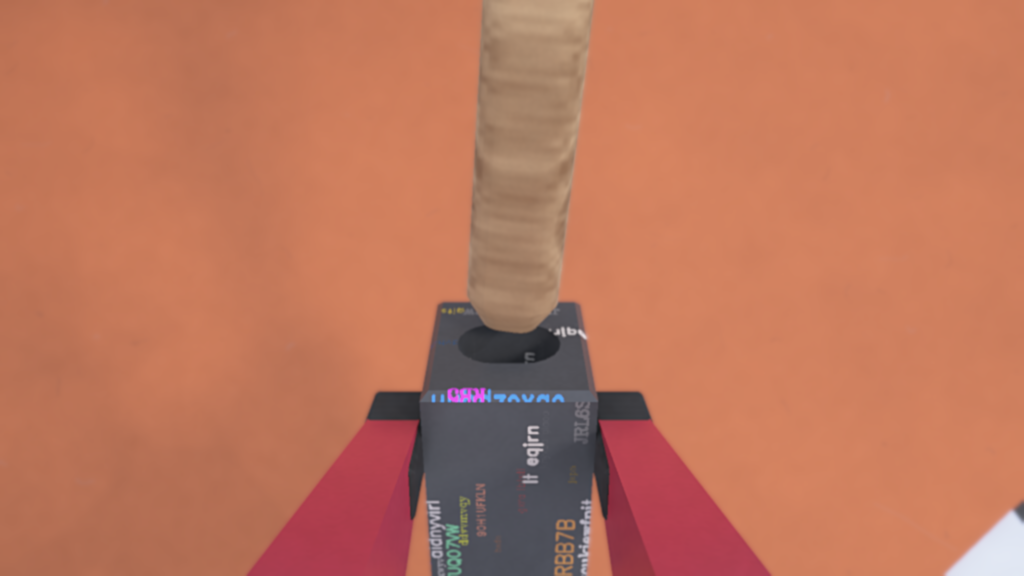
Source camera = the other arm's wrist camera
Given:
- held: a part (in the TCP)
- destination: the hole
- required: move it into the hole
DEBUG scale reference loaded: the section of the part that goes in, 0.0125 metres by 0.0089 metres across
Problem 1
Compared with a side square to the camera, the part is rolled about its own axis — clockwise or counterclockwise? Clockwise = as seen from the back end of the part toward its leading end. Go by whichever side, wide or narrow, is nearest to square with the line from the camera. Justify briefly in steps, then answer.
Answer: Across its leading end, its midline runs from (483, 318) to (536, 325)
Square to the camera, that would run from (482, 319) to (536, 323)
So it's rolled about 5° clockwise
Final answer: Clockwise
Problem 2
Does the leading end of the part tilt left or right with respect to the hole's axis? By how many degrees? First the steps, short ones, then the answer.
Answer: Leading end at (509, 321)
30 mm back along its center line: (528, 106)
If it were straight, that would be at (510, 103)
The difference has a component of 18.6 px right
At about 8.34 px/mm, that's 18.6 / 8.34 = 2.2 mm
Its back end leans asin(2.2 / 30) = 4° that way, so its leading end points left
Final answer: 4° left
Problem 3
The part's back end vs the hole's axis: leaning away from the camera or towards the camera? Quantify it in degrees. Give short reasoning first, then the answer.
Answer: Leading end at (509, 321)
30 mm back along its center line: (528, 106)
If it were straight, that would be at (510, 103)
The difference has a component of 1.8 px towards the camera
At about 1.95 px/mm, that's 1.8 / 1.95 = 0.9 mm
Its back end leans asin(0.9 / 30) = 2° that way, so its leading end points away from the camera
Final answer: 2° towards
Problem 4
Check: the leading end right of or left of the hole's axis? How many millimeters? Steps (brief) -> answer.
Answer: Leading end at (509, 321), hole at (509, 343)
Gap along the axis ≈ 3.4 mm
Pushed straight in, it lands at (509, 342)
Its miss has a component of 0.9 px right
Scale that way ≈ 7.12 px/mm
Offset = 0.9 / 7.12 = 0.1 mm
Final answer: 0.1 mm right
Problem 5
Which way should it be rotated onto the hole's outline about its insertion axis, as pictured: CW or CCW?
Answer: CCW
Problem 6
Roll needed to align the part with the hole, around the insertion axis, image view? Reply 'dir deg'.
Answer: ccw 8
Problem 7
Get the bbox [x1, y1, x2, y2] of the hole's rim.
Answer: [458, 324, 560, 363]
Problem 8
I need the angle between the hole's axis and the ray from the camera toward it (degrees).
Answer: 59
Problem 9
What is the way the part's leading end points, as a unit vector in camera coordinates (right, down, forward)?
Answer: [-0.07, 0.87, 0.48]
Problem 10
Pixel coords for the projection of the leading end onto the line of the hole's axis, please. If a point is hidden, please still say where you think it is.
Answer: (509, 321)
